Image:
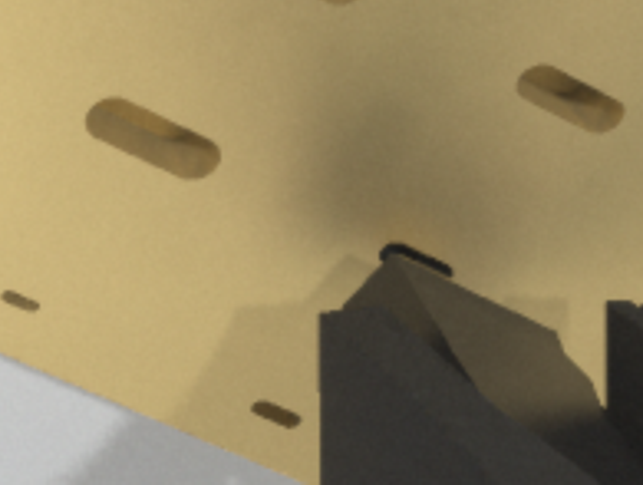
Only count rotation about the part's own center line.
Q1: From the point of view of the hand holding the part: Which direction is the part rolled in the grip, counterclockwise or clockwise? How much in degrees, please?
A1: 30 degrees clockwise
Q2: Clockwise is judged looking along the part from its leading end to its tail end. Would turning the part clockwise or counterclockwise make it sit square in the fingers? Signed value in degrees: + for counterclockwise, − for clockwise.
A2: -30
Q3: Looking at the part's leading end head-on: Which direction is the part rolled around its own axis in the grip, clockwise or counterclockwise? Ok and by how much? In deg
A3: 30 degrees counterclockwise
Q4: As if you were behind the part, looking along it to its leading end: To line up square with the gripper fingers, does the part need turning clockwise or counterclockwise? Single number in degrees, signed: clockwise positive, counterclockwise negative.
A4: -30
